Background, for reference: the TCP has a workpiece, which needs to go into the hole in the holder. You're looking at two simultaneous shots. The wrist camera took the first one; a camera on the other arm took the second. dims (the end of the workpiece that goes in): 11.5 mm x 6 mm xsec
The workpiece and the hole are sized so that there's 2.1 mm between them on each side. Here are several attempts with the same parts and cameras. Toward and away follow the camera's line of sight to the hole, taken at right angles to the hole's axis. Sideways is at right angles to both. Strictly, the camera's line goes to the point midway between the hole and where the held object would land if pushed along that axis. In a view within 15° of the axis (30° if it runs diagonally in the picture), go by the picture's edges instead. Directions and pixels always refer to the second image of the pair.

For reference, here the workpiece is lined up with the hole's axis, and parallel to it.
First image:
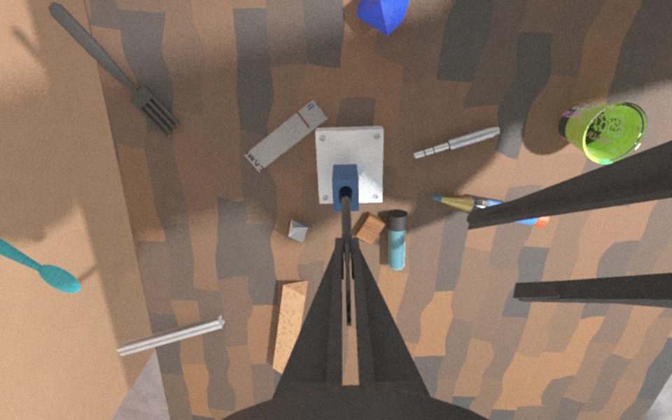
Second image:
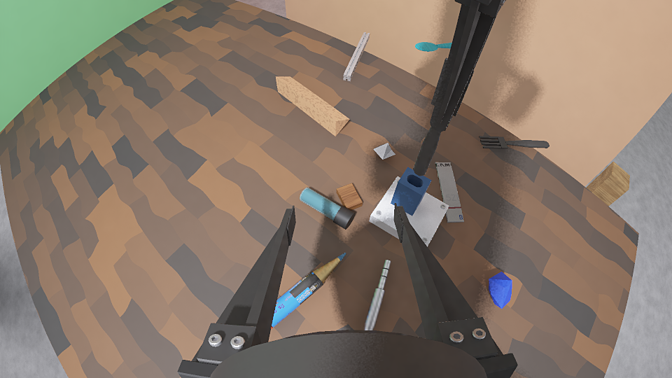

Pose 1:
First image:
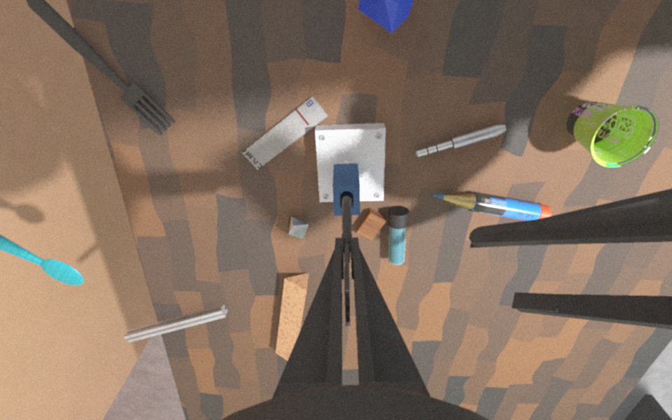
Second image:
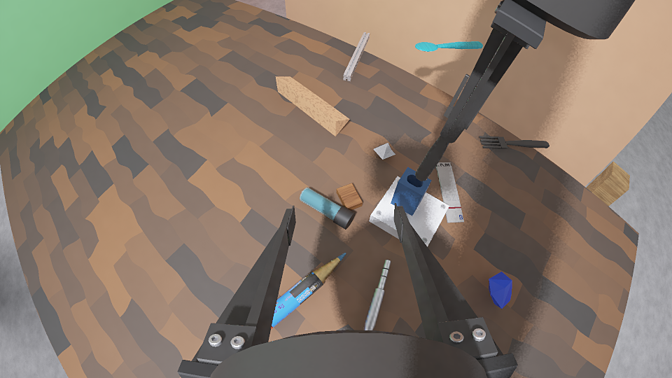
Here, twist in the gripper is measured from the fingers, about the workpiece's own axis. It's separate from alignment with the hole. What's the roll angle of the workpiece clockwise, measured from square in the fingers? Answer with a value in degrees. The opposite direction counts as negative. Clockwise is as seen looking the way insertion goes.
0
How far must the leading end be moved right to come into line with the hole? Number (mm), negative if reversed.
-2.7
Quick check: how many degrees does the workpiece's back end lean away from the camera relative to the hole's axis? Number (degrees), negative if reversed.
0
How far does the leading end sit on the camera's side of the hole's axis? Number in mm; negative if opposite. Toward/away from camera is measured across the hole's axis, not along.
0.4
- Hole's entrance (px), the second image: (415, 180)
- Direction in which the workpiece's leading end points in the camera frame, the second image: [-0.11, 0.47, 0.88]
